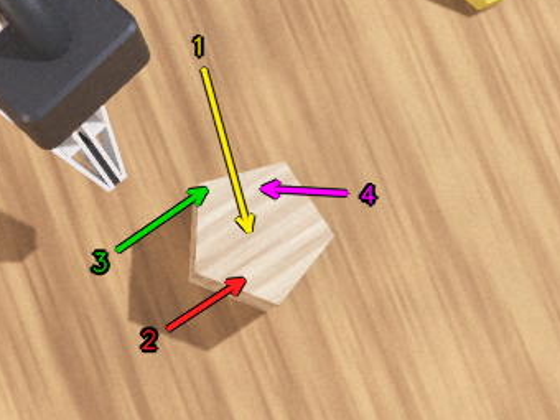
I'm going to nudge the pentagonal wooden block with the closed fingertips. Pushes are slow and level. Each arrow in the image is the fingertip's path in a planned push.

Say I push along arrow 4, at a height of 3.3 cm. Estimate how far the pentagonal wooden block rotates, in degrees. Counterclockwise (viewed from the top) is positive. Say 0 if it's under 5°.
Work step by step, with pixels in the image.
The push goes from [345, 193] to [263, 188].
In the image, it goes mostly left.
The center of mass is at [253, 237].
The push's line passes above the center of mass.
Pushing left, above the center of mass, turns it counterclockwise.
Answer: 36
